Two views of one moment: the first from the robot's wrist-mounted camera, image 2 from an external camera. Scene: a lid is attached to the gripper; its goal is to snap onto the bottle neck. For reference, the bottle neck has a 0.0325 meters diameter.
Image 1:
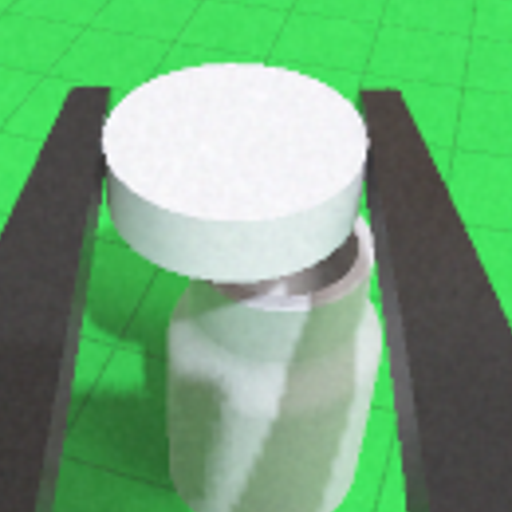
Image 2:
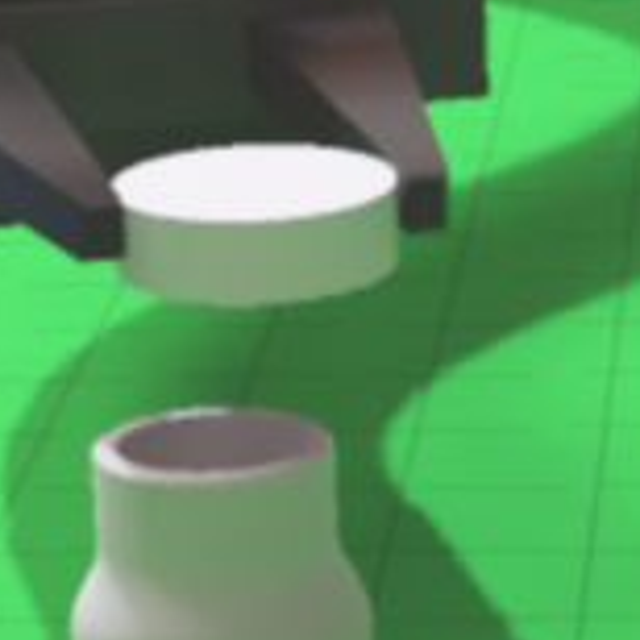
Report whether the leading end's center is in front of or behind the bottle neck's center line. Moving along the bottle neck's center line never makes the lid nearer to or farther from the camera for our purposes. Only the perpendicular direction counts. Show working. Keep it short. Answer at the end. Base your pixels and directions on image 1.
Image 1: leading end at (233,194), bottle neck at (282,241)
Image 2: leading end at (256,265), bottle neck at (212,442)
Let g be the gap along the axis, d the offset away from image 1's camera, and s the offset to the right in image 1
s ≈ -8.4 mm
In image 1 it looks 6.7 mm out along the axis: 0.73 g + 0.68 d + 0.02 s = 6.7
In image 2 it looks 23.7 mm out along the axis: 0.95 g - 0.3 d - 0.03 s = 23.7
Solving: g = 20.8 mm, d = -12.2 mm
=> in front
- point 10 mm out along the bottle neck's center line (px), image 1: (286,199)
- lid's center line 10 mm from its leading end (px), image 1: (235,142)
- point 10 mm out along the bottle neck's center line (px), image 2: (209,371)
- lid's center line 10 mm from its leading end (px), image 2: (253,194)
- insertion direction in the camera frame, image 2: [0.04, 0.94, 0.35]
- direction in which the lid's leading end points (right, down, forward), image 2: [0.04, 0.93, 0.36]
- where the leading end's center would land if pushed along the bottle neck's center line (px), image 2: (263,412)
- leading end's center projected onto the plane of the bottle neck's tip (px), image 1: (230,288)

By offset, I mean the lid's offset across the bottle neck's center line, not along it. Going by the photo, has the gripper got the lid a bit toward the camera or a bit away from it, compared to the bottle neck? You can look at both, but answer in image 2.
A bit away from the camera, 12.9 mm.
